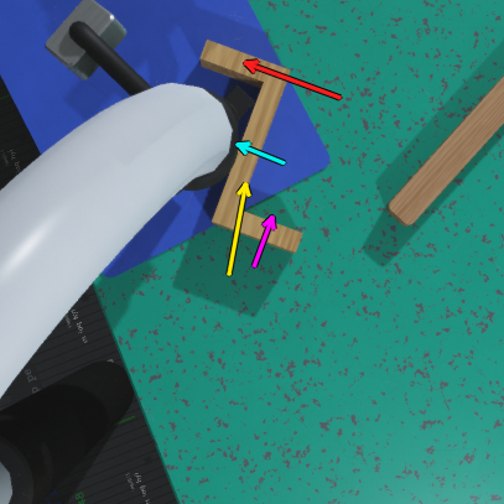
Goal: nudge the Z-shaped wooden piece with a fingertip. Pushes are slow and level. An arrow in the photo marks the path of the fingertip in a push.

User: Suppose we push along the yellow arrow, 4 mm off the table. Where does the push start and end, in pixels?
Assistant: From (229, 273) to (245, 184)

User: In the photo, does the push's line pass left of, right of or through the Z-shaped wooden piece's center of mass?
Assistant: Through it

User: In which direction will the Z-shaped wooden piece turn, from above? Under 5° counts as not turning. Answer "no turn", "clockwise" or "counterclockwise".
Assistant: no turn
